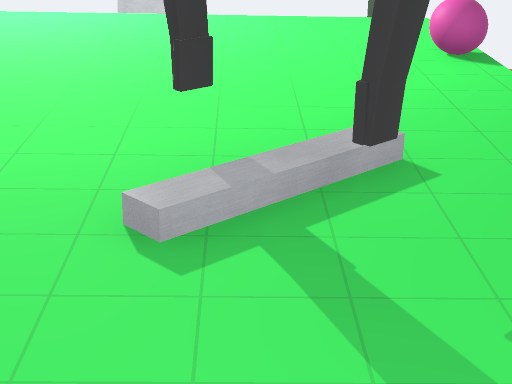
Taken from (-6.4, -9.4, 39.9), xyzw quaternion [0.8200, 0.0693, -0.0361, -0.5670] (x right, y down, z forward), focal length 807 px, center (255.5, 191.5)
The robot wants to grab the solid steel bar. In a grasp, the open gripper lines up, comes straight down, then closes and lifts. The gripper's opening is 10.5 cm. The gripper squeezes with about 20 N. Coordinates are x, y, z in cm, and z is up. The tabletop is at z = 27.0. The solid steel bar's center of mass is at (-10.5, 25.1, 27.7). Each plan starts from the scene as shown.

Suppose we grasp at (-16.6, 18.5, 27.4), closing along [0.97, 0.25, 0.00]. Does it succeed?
No

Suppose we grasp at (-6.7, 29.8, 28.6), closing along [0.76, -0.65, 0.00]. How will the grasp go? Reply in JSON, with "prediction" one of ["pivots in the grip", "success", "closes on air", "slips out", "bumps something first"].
{"prediction": "closes on air"}

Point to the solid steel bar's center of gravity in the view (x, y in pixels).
(279, 173)

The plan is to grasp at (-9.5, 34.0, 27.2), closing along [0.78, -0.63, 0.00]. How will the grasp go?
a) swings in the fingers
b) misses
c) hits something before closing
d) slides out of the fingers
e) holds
c

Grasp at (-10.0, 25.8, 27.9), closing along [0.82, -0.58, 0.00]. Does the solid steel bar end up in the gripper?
Yes

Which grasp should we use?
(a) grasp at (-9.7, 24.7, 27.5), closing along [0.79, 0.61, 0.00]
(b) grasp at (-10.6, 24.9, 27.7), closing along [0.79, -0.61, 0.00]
(b)

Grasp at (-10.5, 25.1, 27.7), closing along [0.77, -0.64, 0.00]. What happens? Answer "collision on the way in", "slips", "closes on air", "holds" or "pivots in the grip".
holds

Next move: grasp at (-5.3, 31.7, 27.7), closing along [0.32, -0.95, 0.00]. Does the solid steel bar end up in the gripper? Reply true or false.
false
